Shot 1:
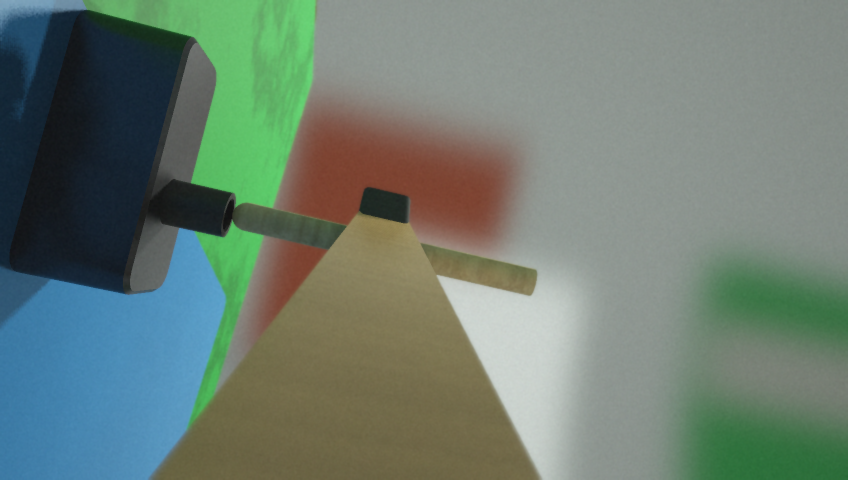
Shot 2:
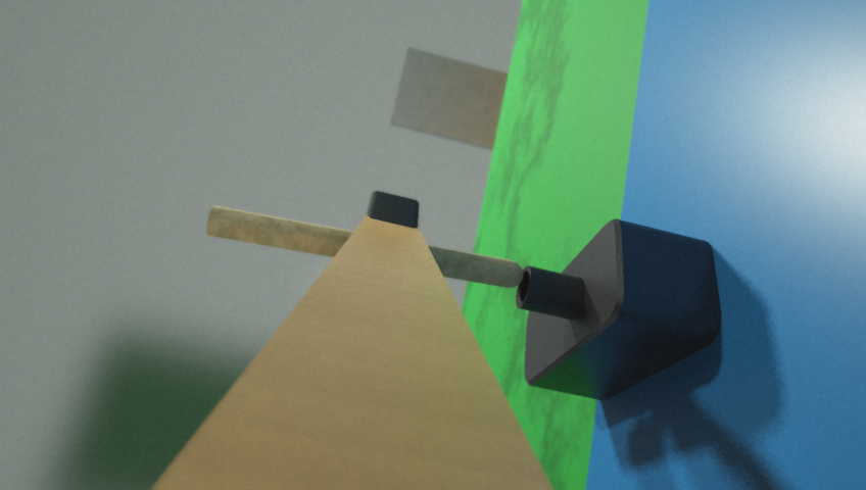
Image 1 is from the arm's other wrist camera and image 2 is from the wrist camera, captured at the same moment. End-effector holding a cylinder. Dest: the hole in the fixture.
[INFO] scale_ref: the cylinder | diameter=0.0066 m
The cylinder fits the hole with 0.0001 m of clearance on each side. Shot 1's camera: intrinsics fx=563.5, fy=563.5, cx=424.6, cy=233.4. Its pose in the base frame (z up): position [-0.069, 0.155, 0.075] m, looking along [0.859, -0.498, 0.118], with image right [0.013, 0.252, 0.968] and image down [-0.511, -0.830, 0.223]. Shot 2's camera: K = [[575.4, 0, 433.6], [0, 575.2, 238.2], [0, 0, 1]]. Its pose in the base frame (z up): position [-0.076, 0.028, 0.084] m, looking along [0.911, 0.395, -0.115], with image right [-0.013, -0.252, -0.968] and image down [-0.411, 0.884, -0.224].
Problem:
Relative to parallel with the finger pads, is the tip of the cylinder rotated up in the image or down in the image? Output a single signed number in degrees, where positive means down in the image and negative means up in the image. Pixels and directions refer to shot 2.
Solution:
-1

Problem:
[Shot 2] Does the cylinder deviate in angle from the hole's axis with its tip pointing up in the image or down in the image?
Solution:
Up

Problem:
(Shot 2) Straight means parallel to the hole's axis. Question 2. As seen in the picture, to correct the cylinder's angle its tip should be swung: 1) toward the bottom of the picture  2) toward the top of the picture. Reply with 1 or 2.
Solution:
1

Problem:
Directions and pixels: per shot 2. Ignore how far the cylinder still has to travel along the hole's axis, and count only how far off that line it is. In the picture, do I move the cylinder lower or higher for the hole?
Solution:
Move it lower in the picture.

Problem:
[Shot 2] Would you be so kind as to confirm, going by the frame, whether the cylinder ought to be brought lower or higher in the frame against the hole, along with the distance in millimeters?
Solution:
Lower, 2.3 mm

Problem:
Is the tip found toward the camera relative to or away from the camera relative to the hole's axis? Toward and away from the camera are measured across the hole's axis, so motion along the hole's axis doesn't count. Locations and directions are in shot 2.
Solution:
Away

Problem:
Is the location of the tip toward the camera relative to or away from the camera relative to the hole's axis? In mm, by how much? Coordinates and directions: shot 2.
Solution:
Away, 2.1 mm

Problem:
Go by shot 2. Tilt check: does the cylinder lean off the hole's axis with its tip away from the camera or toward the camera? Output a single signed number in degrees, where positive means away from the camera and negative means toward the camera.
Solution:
+2

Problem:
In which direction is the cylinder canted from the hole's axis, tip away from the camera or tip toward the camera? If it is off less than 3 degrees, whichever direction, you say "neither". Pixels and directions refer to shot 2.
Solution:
neither
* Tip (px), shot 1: (233, 213)
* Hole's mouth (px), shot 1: (228, 215)
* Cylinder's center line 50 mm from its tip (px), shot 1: (445, 262)
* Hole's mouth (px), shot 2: (523, 286)
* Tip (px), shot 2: (522, 276)
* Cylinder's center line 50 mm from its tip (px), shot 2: (308, 238)
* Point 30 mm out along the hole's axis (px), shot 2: (397, 258)
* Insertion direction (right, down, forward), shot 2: [0.97, 0.22, 0.12]
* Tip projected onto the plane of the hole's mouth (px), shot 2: (522, 276)
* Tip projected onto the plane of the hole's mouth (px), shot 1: (232, 213)

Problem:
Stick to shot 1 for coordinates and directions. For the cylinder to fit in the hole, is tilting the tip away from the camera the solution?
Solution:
No

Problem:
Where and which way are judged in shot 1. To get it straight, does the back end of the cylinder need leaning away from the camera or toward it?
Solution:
Away from the camera
